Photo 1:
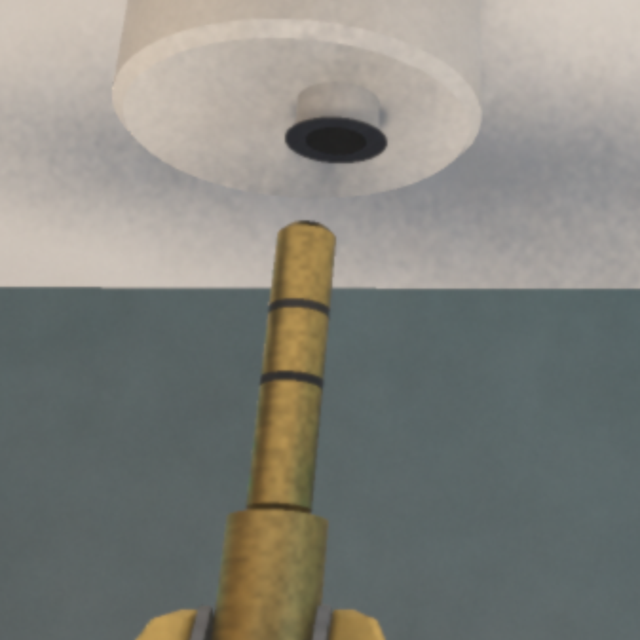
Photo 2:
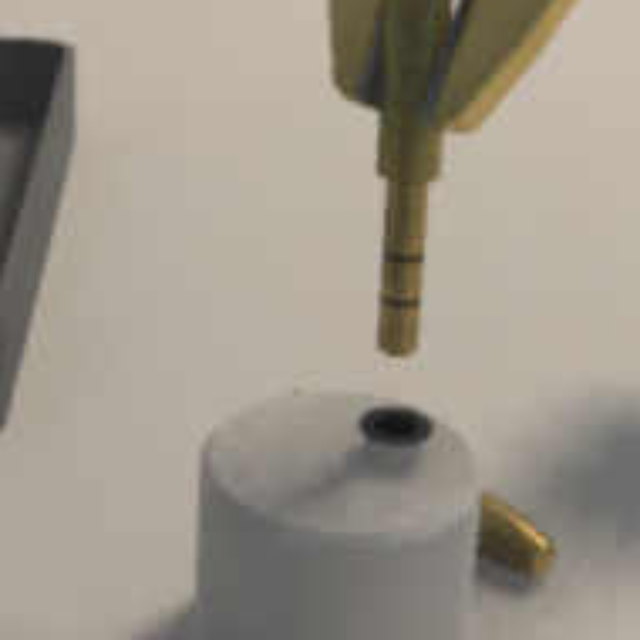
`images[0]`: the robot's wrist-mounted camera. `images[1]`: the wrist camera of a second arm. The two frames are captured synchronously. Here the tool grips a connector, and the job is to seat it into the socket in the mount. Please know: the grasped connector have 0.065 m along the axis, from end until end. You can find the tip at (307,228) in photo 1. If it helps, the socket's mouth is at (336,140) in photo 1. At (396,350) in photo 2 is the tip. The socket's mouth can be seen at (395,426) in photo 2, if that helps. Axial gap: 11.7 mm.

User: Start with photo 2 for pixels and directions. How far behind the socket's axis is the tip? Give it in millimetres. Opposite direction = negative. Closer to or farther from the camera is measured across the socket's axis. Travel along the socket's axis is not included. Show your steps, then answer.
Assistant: Photo 2: tip at (396,350), socket at (395,426)
Photo 1: tip at (307,228), socket at (336,140)
Let g be the gap along the axis, d the offset away from photo 2's camera, and s the offset to the right in photo 2
s ≈ -0.8 mm
In photo 2 it looks 11.5 mm out along the axis: 0.86 g + 0.51 d = 11.5
In photo 1 it looks 9.6 mm out along the axis: 0.89 g - 0.35 d - 0.28 s = 9.6
Solving: g = 11.7 mm, d = 2.9 mm
Final answer: 2.9
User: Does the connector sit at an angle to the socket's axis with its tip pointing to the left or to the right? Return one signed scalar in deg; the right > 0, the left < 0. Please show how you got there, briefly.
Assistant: Tip at (396,350)
50 mm back along its center line: (416,43)
If it were straight, that would be at (422,46)
The difference has a component of 6.2 px to the left
At about 6.95 px/mm, that's 6.2 / 6.95 = 0.9 mm
Its rear end leans asin(0.9 / 50) = 1° that way, so its tip points to the right
Final answer: 1
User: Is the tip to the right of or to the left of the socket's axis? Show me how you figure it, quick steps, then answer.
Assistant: Tip at (396,350), socket at (395,426)
Gap along the axis ≈ 11.7 mm
Pushed straight in, it lands at (391,416)
Its miss has a component of 5.2 px to the left
Scale that way ≈ 6.4 px/mm
Offset = 5.2 / 6.4 = 0.8 mm
Final answer: left
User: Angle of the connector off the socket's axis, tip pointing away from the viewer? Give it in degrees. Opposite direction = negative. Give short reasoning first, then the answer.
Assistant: If it were straight, the connector would be seen about 61° from end-on
It's seen about 62° from end-on
Its rear end leans 62 - 61 = 1° away from the viewer, so its tip points toward the viewer
Final answer: -1
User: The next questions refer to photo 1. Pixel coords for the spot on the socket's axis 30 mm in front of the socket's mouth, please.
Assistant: (319,403)
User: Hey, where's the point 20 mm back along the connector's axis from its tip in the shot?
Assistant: (288,414)
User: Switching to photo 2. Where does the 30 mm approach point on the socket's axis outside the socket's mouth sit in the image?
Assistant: (410,253)
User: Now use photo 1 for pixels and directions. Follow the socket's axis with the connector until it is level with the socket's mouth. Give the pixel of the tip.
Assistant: (314,132)
